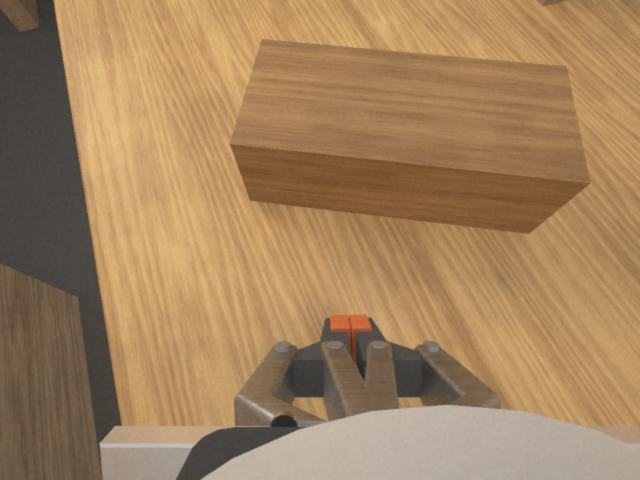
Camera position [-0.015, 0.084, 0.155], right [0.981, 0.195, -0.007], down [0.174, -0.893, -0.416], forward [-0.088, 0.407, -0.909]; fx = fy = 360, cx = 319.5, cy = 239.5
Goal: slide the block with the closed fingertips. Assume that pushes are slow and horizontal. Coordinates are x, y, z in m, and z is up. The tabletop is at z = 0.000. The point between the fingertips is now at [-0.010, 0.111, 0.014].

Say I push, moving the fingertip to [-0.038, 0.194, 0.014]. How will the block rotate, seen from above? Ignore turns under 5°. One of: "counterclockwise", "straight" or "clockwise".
clockwise

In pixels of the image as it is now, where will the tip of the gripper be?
[319, 150]
